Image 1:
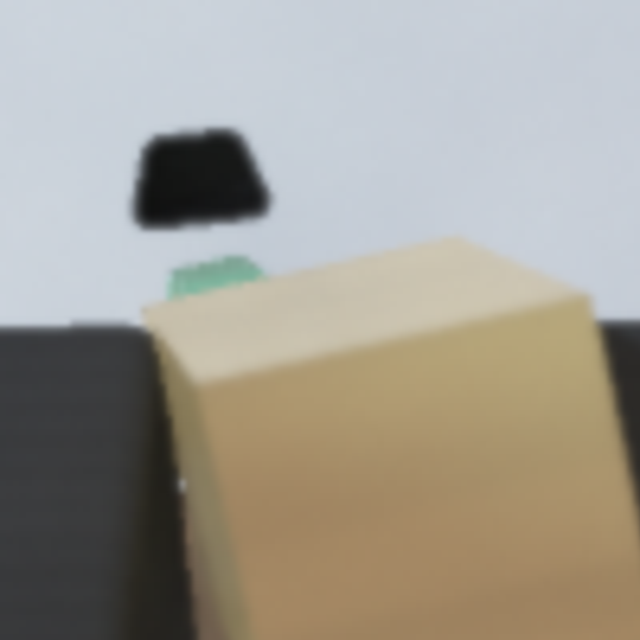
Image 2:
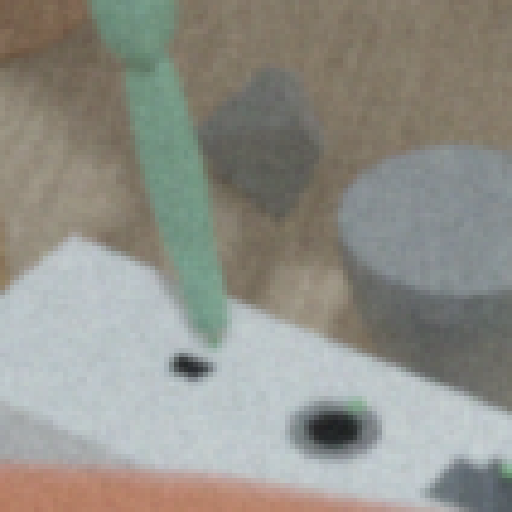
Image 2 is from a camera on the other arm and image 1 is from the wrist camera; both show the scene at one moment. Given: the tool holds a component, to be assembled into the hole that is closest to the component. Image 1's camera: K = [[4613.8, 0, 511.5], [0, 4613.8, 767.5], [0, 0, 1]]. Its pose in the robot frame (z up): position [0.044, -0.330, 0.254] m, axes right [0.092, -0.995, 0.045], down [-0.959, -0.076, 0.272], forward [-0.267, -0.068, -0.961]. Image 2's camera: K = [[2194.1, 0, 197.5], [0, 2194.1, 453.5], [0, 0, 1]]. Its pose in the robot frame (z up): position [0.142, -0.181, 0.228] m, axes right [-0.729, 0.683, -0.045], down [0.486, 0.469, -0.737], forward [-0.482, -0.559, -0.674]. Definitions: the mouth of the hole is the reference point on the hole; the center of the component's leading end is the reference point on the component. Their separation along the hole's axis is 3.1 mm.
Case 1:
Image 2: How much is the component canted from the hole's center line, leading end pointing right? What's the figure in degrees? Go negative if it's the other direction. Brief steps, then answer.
Leading end at [209, 325]
30 mm back along its center line: [159, 115]
If it were straight, that would be at [197, 107]
The difference has a component of 37.8 px left
At about 9.36 px/mm, that's 37.8 / 9.36 = 4.0 mm
Its rear end leans asin(4.0 / 30) = 8° that way, so its leading end points right
=> 8
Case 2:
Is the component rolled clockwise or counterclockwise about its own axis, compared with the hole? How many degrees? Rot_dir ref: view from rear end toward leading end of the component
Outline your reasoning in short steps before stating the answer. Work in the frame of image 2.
Across its leading end, its midline runs from [191, 321] to [226, 329]
Matched to the hole, that would run from [192, 319] to [225, 331]
So it's rolled about 6° counterclockwise
=> 6° counterclockwise
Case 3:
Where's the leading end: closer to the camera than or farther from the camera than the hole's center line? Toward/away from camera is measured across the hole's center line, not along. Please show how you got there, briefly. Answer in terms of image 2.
Leading end at [209, 325], hole at [189, 367]
Gap along the axis ≈ 3.1 mm
Pushed straight in, it lands at [210, 345]
Its miss has a component of 19.9 px farther from the camera
Scale that way ≈ 5.51 px/mm
Offset = 19.9 / 5.51 = 3.6 mm
=> Farther
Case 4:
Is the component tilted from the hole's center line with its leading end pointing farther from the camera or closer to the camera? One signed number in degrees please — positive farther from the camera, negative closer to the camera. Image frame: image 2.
1
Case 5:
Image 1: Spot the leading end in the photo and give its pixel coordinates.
[214, 297]
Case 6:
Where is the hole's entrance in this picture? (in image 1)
[197, 178]
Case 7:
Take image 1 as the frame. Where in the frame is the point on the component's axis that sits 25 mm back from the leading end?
[258, 341]
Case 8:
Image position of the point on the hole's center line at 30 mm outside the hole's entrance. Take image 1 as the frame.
[179, 307]
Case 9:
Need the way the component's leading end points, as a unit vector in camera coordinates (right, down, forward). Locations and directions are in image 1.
[-0.13, -0.16, 0.98]
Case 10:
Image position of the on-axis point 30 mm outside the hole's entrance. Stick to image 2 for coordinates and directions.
[176, 152]
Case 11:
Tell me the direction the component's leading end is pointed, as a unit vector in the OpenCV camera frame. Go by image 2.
[0.18, 0.71, 0.68]
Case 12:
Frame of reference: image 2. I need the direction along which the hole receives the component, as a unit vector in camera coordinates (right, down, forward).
[0.05, 0.74, 0.67]
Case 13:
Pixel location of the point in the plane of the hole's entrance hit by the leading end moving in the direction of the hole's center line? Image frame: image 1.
[215, 284]
